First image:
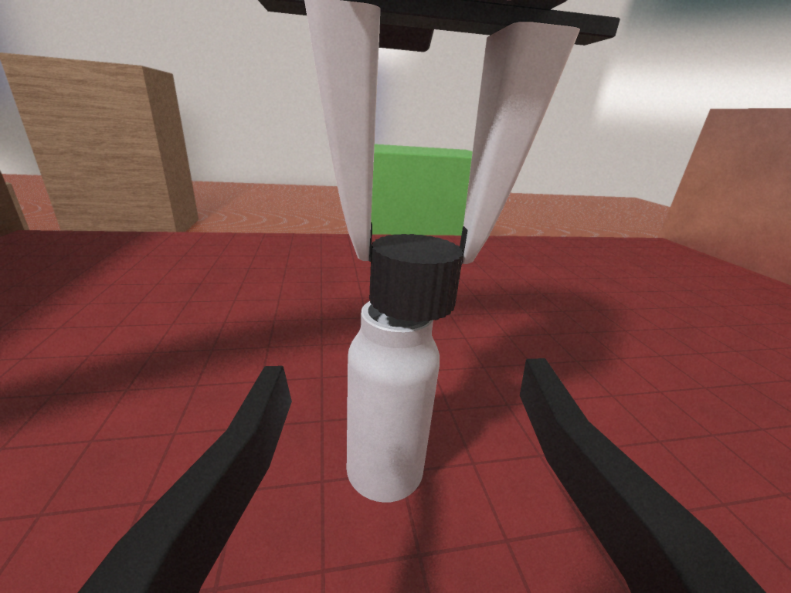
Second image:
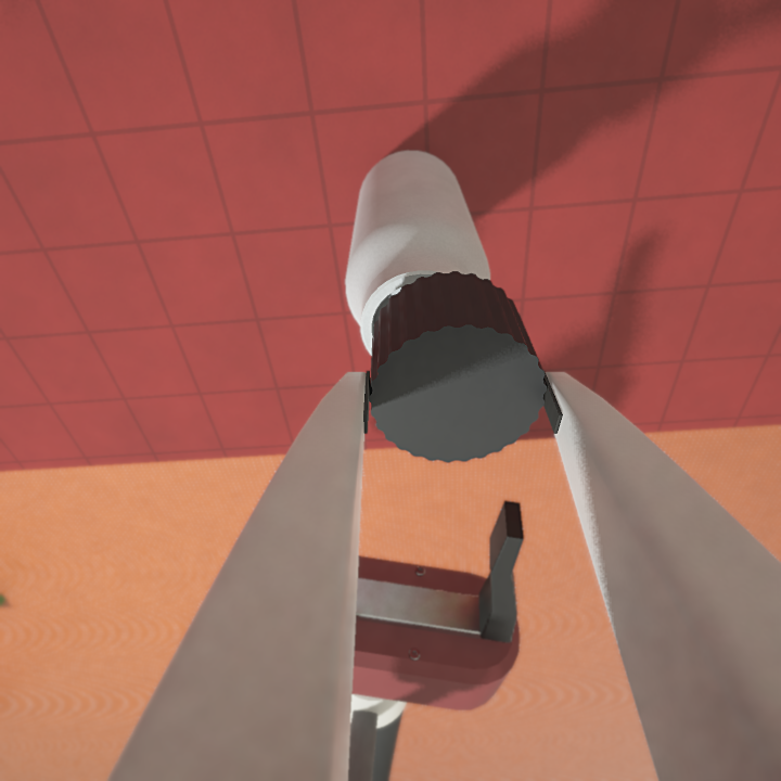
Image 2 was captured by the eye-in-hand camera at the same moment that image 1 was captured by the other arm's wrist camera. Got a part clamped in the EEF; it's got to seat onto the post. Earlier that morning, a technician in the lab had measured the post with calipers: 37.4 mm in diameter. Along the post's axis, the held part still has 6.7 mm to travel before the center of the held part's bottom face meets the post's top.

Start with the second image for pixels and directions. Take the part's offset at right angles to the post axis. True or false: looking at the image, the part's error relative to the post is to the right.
True

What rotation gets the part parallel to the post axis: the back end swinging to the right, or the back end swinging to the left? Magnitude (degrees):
0°
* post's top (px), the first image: (397, 311)
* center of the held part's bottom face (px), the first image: (412, 300)
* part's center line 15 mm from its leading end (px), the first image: (414, 272)
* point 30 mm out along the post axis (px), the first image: (402, 256)
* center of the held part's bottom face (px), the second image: (446, 340)
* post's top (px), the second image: (421, 329)
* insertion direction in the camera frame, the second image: [0.00, -0.62, 0.79]
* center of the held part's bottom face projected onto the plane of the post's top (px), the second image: (444, 328)
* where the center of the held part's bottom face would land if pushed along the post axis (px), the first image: (411, 311)
